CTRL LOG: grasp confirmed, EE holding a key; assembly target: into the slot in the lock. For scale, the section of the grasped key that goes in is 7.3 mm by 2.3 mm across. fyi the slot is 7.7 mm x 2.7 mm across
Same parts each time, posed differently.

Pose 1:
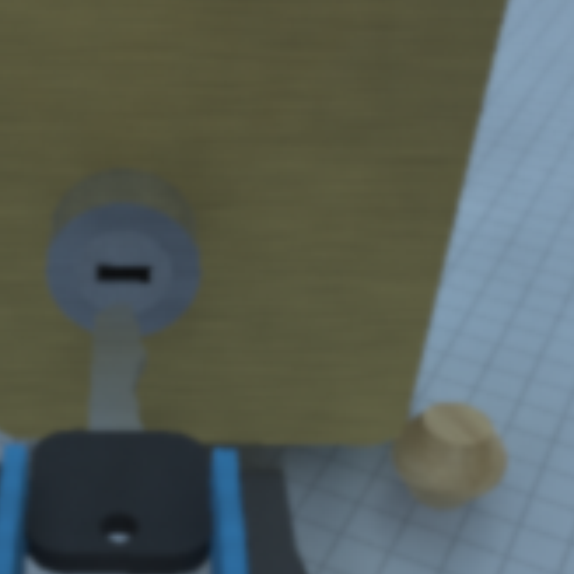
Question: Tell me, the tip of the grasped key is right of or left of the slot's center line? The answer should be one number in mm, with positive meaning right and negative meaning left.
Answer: 0

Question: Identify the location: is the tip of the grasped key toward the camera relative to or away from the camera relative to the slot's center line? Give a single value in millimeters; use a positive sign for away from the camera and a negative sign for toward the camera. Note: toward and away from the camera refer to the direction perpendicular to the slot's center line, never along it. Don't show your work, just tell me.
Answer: 0

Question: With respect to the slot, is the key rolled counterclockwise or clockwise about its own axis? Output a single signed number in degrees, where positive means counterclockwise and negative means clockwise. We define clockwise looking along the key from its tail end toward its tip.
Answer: 0

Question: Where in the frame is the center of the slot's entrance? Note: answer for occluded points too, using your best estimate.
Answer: (123, 273)

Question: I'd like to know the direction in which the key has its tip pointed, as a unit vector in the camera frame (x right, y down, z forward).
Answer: [0.00, -0.67, 0.74]

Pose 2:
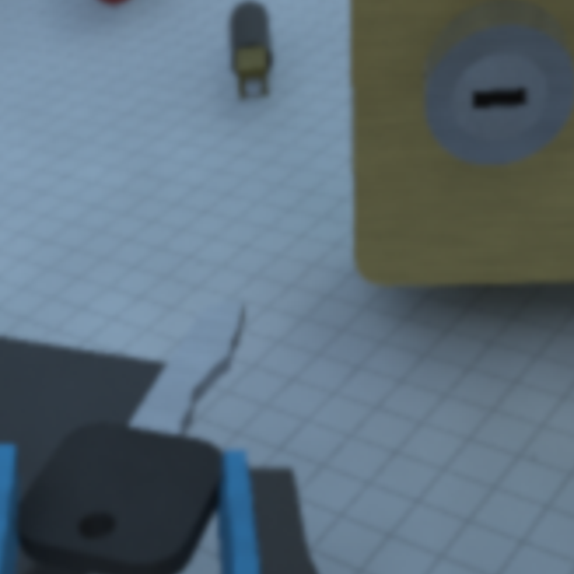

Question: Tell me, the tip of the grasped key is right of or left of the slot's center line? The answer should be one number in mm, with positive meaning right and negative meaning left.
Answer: -34

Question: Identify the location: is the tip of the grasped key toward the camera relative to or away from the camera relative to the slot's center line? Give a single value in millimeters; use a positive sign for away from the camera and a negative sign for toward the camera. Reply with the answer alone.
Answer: 7

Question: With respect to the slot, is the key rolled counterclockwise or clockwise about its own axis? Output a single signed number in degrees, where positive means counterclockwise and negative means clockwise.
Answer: -1

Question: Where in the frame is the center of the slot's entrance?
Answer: (499, 98)

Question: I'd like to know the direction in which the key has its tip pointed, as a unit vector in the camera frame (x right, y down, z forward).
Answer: [0.39, -0.66, 0.64]

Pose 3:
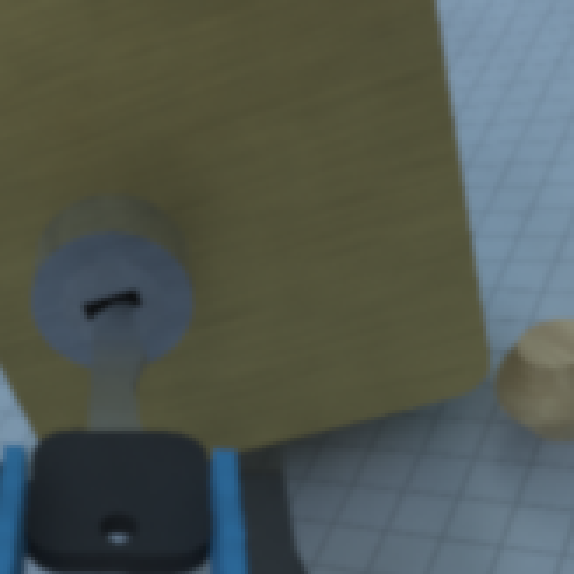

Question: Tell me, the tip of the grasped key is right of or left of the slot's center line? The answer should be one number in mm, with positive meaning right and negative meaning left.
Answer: 1

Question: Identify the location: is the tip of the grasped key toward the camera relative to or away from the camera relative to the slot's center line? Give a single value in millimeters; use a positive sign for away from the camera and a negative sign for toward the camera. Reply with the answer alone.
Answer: 1

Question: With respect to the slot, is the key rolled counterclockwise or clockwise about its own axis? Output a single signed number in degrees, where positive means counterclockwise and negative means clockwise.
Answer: -20

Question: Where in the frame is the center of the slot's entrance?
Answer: (112, 304)

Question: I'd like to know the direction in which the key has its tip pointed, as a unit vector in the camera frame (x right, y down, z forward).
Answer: [0.00, -0.67, 0.74]

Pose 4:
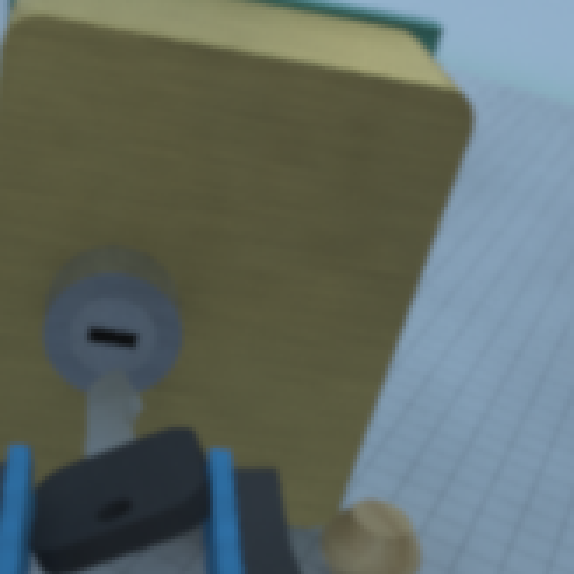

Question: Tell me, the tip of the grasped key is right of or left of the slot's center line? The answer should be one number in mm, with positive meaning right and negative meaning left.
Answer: 1

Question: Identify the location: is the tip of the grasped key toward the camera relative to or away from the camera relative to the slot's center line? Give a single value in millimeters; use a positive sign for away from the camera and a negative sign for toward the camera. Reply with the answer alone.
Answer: -4

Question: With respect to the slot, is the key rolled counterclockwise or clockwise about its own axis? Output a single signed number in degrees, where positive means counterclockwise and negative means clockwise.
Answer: 31

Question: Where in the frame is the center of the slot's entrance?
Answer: (112, 337)

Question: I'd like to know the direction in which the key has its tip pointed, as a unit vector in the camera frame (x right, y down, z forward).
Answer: [-0.03, -0.44, 0.90]

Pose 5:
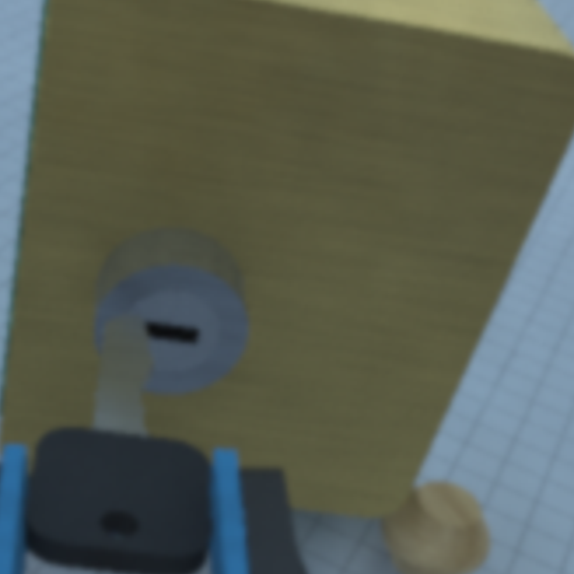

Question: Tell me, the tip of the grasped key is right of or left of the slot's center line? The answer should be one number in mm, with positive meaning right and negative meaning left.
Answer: -5

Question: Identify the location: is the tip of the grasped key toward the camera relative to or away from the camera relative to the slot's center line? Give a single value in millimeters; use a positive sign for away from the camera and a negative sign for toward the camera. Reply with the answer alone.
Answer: -4

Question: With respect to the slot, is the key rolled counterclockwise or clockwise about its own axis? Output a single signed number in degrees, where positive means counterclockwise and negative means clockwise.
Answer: 2

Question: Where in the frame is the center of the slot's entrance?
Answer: (171, 332)

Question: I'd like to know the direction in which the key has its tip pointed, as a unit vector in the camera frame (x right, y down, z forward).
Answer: [0.03, -0.64, 0.77]

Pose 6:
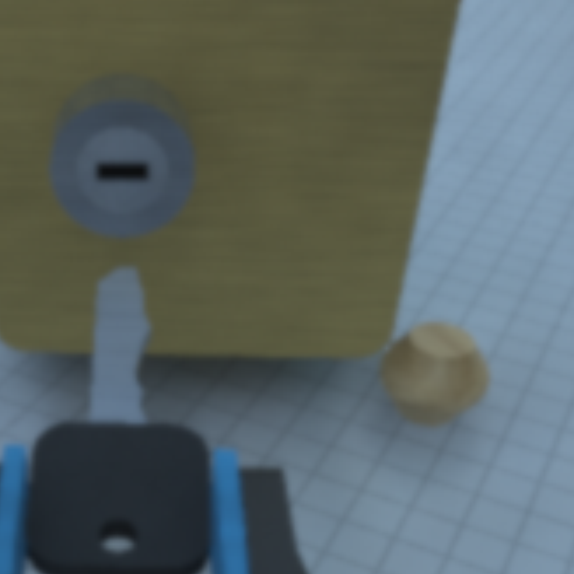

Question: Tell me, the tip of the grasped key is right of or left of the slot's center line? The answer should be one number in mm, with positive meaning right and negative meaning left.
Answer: 1

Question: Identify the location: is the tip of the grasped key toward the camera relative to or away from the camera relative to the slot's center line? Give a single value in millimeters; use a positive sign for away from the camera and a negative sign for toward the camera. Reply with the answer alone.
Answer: 1

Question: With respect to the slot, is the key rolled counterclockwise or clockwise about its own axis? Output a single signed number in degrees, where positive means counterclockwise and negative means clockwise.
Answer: 0

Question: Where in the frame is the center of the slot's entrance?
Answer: (122, 171)

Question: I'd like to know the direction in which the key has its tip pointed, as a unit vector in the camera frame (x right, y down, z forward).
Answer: [0.02, -0.78, 0.62]

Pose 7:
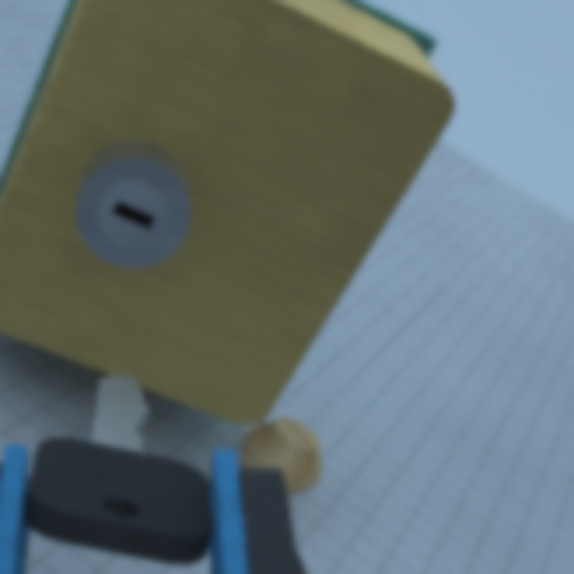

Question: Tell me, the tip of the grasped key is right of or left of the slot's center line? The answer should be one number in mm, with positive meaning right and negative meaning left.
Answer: -1

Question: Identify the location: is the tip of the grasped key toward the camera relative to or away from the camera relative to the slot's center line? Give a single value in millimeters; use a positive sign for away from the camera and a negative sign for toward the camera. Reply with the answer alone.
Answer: -2

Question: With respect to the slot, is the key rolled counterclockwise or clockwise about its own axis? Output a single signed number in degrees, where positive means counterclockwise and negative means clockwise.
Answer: 12

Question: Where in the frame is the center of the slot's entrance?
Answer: (133, 214)

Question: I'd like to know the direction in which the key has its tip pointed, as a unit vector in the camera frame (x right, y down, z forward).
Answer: [0.01, -0.42, 0.91]

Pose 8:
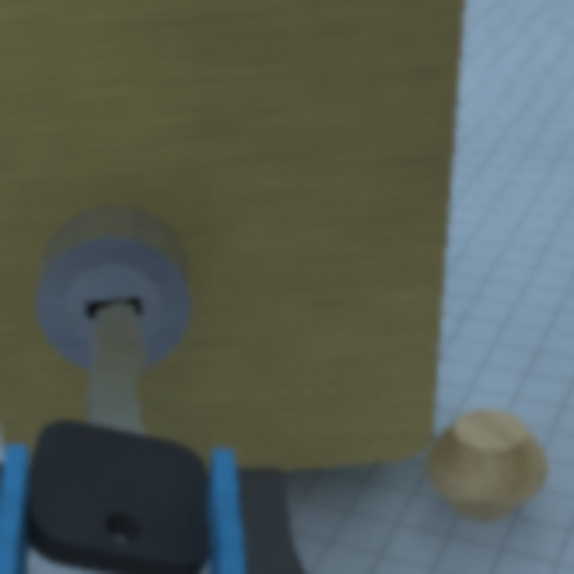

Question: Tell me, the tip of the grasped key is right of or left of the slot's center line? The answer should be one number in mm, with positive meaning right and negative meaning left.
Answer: 1

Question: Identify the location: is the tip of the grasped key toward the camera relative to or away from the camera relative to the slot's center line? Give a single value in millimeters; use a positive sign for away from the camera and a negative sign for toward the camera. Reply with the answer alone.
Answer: -3

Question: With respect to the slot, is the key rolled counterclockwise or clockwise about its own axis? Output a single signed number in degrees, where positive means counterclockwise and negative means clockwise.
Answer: -21

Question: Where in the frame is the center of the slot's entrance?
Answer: (113, 308)

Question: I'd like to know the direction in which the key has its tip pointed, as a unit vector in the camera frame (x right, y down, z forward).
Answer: [0.00, -0.67, 0.74]
